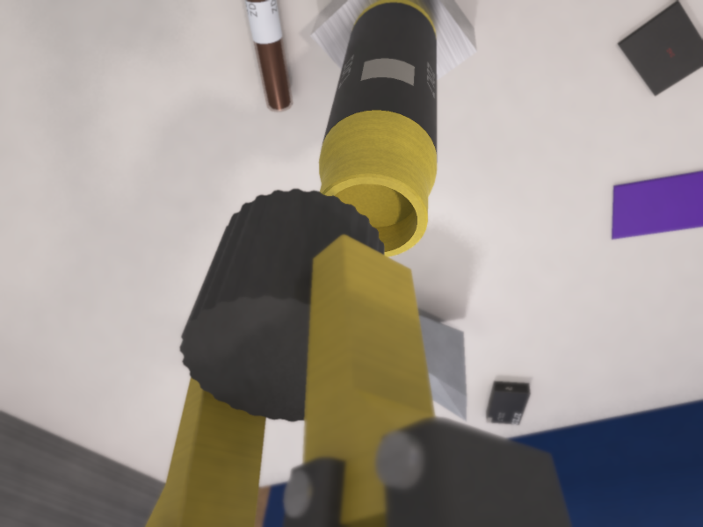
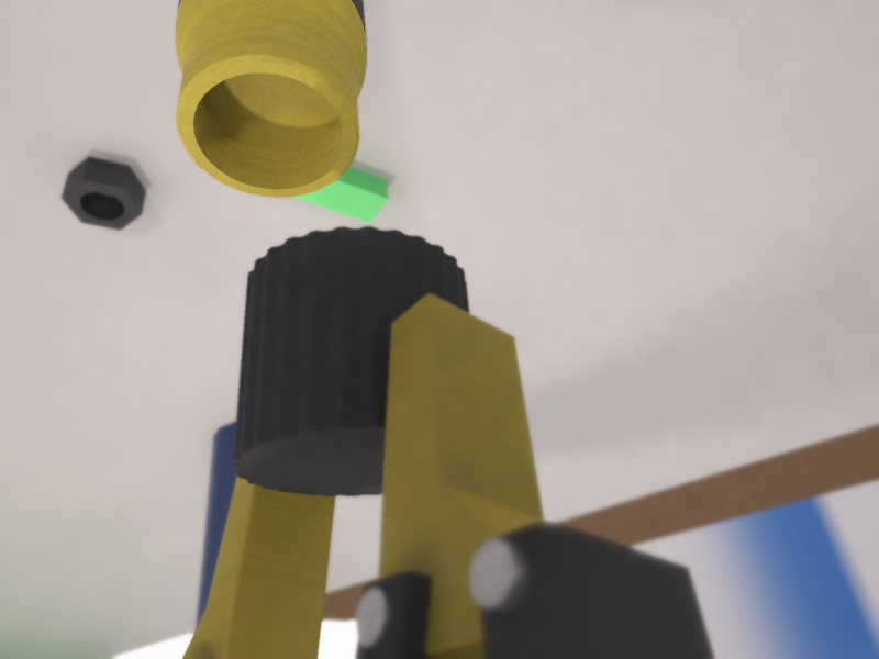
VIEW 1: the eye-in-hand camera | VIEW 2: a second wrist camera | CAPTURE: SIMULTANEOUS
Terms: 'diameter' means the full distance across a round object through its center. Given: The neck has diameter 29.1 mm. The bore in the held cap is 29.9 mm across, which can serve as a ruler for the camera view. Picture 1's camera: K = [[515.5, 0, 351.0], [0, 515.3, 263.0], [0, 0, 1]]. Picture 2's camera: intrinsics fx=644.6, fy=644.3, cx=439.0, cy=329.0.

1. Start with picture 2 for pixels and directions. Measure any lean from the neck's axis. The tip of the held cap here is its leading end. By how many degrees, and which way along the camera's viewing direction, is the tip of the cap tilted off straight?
6° toward the camera
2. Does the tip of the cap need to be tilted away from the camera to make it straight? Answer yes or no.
yes
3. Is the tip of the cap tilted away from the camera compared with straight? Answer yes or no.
no
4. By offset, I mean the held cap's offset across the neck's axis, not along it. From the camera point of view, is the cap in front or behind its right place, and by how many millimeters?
Behind, 9 mm
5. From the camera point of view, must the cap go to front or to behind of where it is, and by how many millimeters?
To front, 9 mm
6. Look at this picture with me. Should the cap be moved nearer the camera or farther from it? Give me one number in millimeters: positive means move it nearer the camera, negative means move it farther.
+9 mm
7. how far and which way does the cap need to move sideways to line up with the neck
14 mm left
